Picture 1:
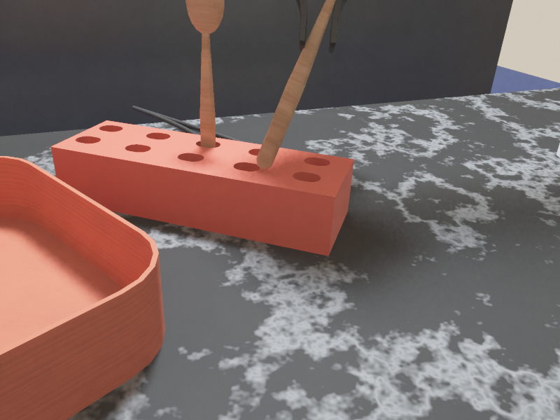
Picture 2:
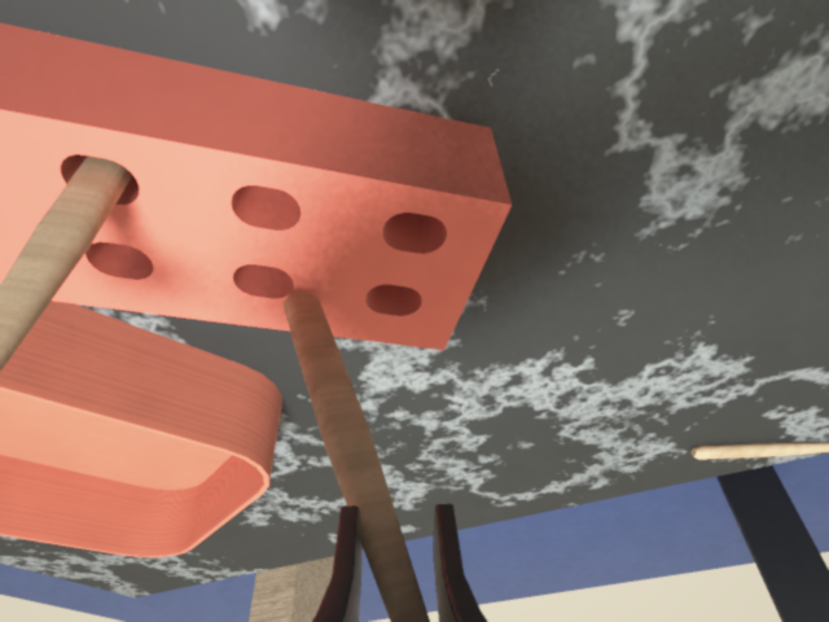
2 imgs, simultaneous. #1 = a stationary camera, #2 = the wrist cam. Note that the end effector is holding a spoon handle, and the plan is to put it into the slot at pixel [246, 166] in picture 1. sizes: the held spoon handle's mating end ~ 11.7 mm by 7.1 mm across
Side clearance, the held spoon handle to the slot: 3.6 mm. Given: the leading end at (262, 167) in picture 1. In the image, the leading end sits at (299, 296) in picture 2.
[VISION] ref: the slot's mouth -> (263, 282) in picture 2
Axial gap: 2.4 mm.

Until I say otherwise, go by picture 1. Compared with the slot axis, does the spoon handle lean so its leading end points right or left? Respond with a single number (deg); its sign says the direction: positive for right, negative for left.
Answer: -20
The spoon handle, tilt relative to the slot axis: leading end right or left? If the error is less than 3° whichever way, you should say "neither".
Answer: left
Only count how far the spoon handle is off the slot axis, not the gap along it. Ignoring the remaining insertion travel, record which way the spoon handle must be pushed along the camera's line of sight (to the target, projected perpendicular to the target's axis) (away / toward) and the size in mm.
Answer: Away, 5.7 mm
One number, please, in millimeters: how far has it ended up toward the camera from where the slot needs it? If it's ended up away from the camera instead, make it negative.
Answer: +5.7 mm
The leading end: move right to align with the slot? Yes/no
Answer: no
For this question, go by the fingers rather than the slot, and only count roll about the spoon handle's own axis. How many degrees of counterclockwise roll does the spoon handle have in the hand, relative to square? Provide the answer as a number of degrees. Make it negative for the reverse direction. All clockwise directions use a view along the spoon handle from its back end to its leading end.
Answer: -13
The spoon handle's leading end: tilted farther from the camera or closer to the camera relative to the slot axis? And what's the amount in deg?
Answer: closer, 5°
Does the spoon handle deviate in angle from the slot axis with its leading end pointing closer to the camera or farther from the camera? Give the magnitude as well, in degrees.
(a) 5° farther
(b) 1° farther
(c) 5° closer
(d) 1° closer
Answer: c
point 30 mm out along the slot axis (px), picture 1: (247, 124)
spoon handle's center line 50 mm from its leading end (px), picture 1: (290, 97)
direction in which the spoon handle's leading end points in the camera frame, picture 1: [-0.38, 0.86, 0.35]
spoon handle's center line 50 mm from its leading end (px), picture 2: (339, 414)
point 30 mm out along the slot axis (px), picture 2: (246, 357)
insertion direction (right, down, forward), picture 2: [-0.02, -0.74, 0.67]
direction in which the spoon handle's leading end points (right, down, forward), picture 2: [-0.35, -0.61, 0.71]
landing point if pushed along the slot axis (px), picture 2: (299, 291)
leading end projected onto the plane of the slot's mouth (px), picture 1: (261, 170)
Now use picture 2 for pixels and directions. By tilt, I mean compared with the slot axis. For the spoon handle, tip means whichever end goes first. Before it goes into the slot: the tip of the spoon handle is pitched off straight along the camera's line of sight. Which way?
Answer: Away from the lens
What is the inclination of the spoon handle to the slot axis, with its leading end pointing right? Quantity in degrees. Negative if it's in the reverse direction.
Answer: -16
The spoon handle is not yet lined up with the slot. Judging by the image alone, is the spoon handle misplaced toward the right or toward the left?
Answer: Toward the right
